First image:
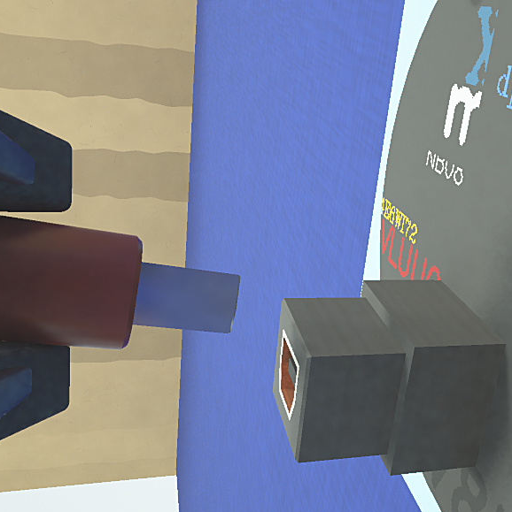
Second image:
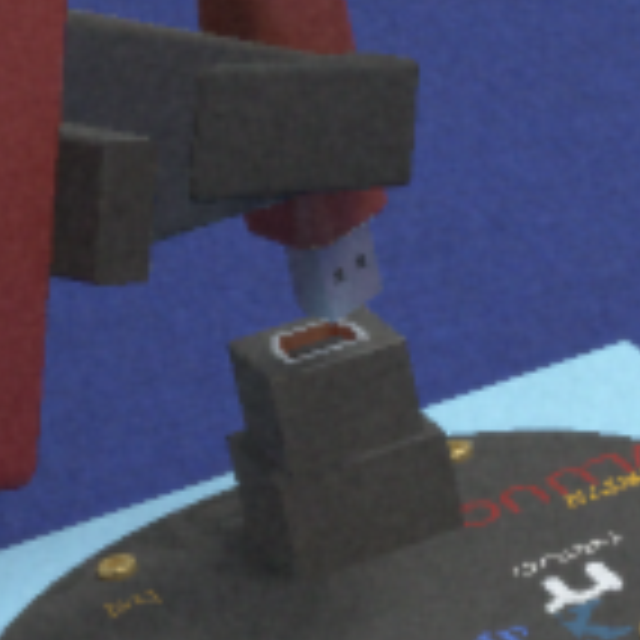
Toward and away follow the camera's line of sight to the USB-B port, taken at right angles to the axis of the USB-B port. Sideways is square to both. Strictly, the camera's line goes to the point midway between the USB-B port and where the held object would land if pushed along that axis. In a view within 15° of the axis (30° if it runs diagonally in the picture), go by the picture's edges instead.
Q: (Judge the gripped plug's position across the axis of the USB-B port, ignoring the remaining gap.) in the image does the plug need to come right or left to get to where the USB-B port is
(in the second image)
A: left
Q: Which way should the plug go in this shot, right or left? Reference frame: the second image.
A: It should go left.
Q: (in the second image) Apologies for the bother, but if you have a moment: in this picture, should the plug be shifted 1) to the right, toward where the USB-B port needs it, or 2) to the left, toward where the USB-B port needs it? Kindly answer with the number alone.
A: 2
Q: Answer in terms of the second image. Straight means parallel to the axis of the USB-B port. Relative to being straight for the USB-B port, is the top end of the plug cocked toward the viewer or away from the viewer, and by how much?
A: Toward the viewer, 9.9°
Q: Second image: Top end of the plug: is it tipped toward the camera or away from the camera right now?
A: toward
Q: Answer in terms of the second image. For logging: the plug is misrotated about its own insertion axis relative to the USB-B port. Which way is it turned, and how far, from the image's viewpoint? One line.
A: counterclockwise 23.5 degrees
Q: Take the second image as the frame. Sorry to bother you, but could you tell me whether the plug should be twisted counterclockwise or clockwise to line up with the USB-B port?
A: Clockwise
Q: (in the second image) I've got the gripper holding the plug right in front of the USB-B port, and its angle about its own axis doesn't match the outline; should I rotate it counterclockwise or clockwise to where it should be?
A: Rotate it 23.5° clockwise.
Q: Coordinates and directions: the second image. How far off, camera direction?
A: 10.8 mm too close to the camera.
